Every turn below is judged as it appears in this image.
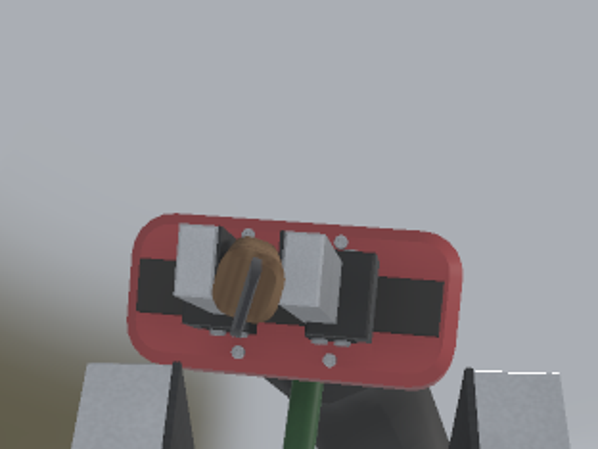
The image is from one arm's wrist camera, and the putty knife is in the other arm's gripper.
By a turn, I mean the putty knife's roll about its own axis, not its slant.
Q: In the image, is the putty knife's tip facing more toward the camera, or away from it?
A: toward
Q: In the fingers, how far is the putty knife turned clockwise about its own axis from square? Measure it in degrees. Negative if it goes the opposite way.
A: 15
